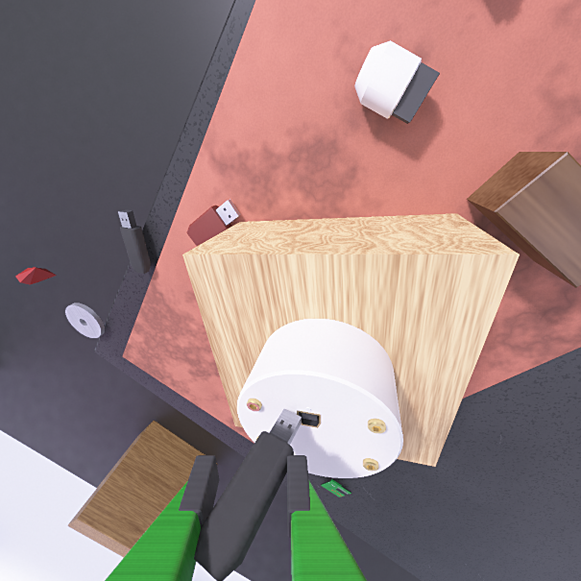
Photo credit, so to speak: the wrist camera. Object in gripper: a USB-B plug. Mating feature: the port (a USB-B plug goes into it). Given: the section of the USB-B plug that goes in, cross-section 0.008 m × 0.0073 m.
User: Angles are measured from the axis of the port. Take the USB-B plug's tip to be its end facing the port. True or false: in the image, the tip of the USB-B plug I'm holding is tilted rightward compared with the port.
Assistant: True
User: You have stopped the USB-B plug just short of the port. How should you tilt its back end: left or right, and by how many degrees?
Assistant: Right, 14°
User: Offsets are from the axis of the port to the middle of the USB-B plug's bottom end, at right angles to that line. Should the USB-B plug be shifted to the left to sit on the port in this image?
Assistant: No
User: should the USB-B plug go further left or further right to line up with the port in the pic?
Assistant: further right
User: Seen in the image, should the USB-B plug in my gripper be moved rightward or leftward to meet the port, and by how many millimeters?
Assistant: Rightward, 7 mm
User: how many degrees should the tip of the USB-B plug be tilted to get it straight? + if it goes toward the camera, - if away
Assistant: -7°
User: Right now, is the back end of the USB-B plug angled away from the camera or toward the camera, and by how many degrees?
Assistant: Away from the camera, 7 degrees
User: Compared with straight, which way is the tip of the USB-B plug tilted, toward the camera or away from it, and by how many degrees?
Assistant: Toward the camera, 7°
